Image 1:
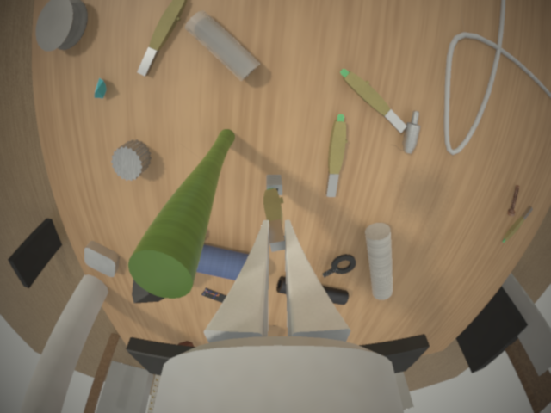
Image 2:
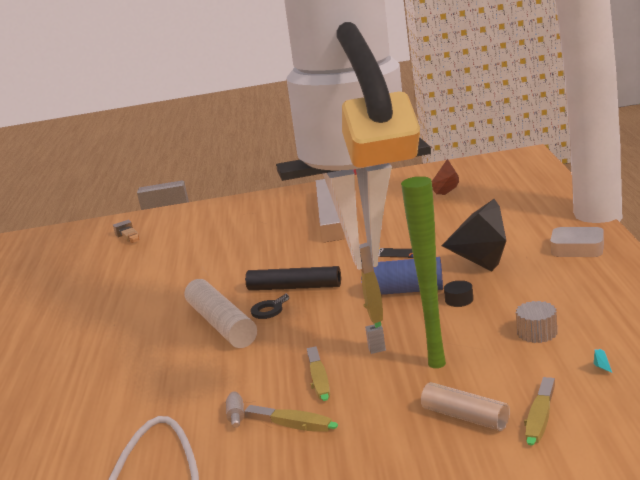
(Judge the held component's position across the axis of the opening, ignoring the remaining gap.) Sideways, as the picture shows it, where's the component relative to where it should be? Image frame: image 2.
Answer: Too far right
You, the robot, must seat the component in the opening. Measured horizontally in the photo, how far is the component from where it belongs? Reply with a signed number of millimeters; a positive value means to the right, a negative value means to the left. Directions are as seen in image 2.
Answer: +3.0 mm
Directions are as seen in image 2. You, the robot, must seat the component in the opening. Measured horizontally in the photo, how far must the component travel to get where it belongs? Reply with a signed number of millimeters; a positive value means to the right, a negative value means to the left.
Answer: -3.0 mm
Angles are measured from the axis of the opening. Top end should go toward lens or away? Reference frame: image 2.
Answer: away
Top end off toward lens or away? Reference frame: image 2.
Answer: toward
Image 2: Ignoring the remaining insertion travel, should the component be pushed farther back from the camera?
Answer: Yes.
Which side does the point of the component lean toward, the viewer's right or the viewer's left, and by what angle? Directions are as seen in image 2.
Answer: The viewer's right, 2°
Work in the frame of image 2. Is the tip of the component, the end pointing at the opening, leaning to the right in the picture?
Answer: Yes
